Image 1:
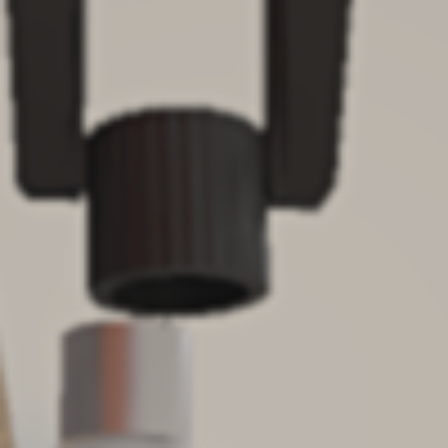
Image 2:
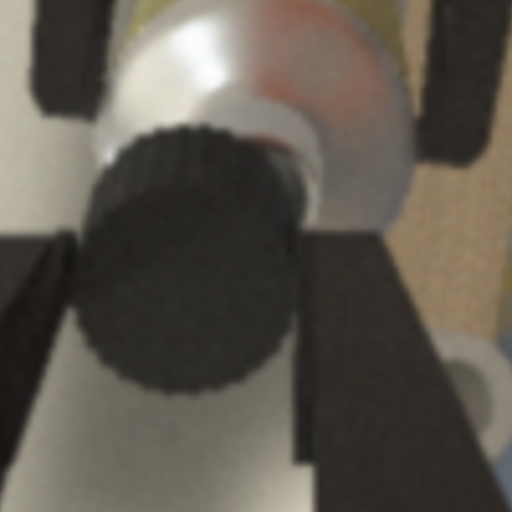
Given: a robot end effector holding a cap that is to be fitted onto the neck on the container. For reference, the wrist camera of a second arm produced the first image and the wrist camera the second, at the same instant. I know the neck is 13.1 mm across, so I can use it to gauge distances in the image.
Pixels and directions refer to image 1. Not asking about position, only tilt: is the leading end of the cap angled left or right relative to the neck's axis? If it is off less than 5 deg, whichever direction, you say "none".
none
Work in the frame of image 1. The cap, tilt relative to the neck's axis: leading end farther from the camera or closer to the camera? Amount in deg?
0 deg
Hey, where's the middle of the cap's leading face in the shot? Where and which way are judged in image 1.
(179, 294)
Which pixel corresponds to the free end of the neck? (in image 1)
(127, 336)
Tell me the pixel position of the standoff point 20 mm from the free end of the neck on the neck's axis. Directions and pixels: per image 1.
(129, 145)
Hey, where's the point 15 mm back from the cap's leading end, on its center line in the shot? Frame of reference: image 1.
(174, 152)
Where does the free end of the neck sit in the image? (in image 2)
(250, 201)
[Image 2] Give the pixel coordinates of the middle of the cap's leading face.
(191, 220)
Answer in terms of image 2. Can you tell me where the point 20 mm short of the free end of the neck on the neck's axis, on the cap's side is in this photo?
(240, 288)
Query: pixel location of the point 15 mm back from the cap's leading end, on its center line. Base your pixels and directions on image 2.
(184, 286)
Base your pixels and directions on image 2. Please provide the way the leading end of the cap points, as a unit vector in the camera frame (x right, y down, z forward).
[-0.04, -0.32, 0.95]
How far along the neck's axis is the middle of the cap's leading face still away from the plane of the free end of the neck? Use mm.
4 mm
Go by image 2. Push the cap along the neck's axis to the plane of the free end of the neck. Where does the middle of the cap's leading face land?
(194, 203)
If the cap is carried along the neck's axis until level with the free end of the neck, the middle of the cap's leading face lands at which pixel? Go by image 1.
(179, 338)
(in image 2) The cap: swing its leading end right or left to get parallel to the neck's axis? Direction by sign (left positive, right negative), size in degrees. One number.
-2
